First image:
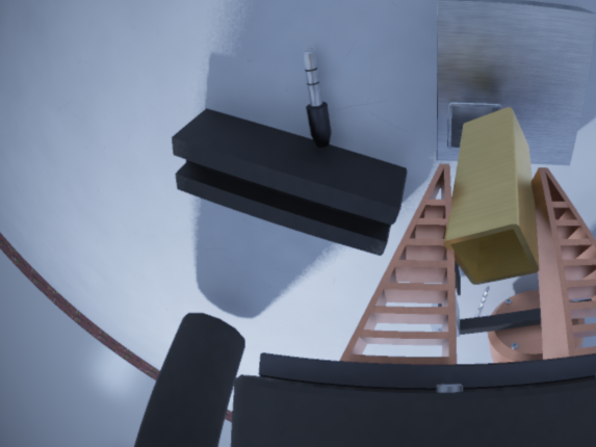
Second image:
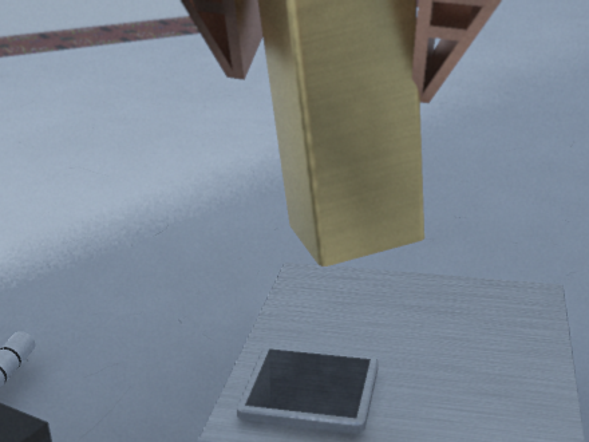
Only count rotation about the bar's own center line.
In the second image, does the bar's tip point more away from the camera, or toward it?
away
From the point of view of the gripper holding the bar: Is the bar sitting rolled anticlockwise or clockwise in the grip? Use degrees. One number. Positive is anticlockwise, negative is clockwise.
31.5
